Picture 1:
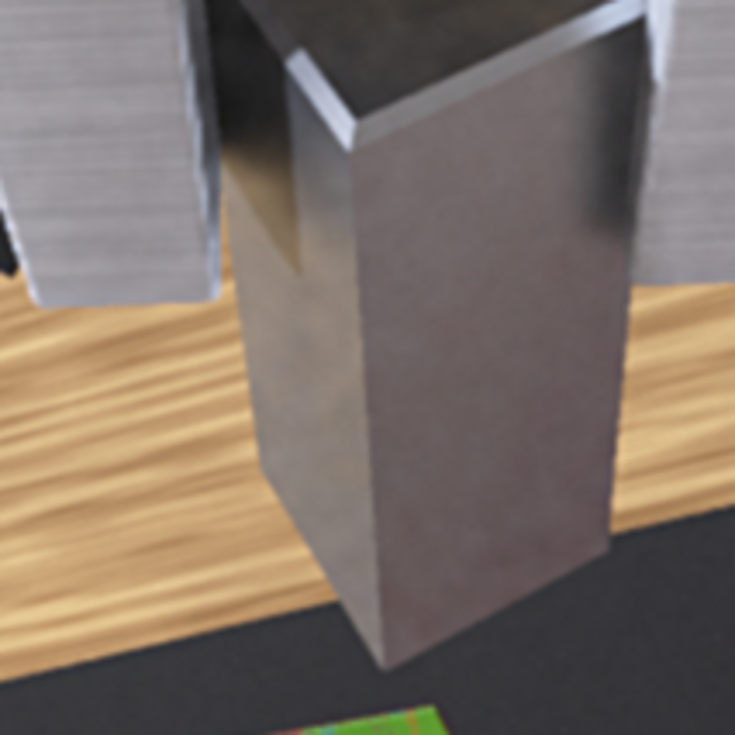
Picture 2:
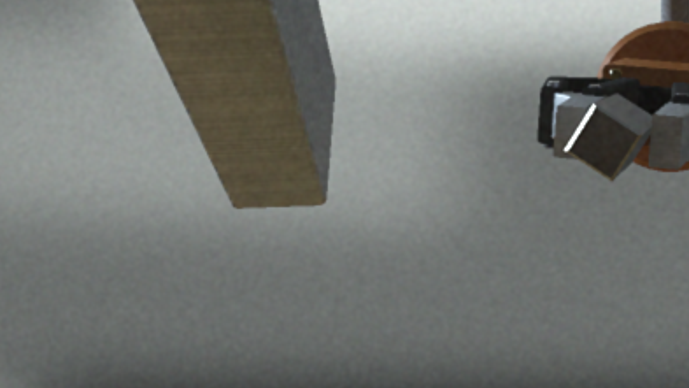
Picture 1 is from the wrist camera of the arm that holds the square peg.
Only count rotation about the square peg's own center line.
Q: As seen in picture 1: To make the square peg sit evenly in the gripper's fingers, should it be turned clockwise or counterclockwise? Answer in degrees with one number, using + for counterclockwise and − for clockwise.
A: -28
